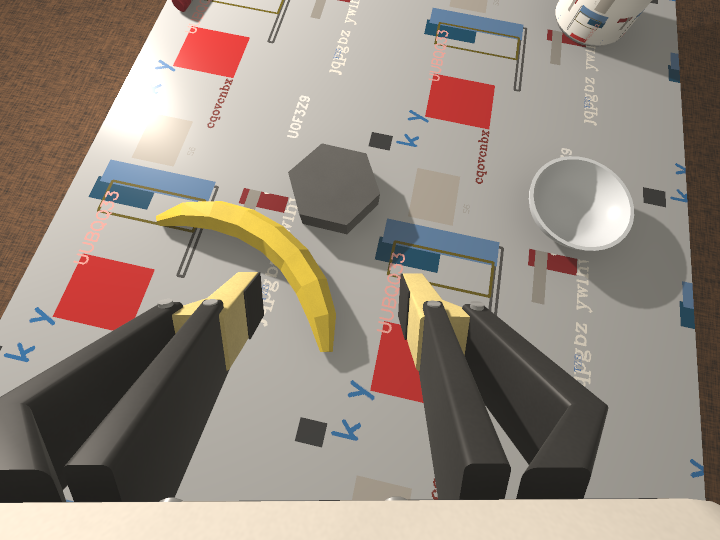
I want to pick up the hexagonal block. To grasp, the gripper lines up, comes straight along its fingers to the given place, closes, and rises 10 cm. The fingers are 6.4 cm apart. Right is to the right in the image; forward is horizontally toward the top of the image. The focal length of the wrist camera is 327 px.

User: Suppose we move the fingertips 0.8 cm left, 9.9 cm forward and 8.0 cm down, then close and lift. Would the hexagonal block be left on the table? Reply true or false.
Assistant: true
